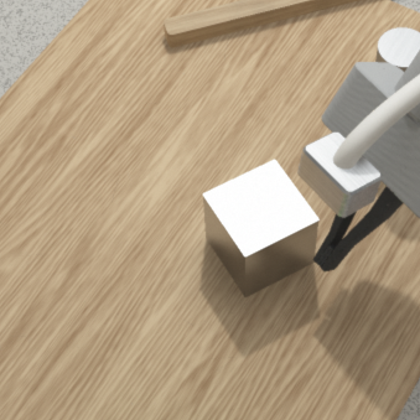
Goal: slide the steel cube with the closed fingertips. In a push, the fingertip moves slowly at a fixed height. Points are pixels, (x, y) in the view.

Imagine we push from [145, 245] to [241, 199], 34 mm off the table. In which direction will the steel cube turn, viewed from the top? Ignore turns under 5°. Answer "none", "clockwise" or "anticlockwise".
clockwise
